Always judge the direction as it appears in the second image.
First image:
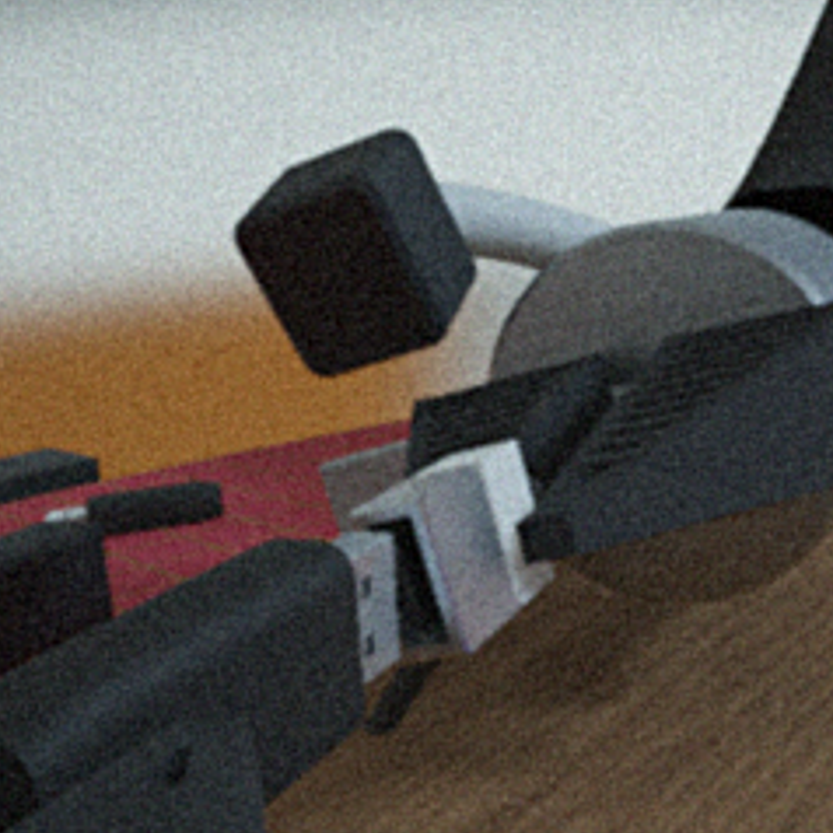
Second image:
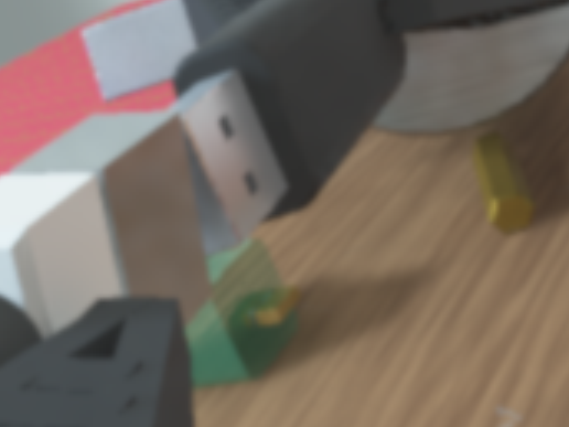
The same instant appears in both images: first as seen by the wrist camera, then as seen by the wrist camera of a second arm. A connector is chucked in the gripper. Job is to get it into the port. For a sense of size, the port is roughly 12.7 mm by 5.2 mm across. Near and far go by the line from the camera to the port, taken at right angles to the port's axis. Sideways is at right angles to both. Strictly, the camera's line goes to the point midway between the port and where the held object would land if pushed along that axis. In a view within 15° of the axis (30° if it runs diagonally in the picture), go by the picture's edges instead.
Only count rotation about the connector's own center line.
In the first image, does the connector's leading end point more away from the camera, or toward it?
Away

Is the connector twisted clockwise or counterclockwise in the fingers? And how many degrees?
4° counterclockwise
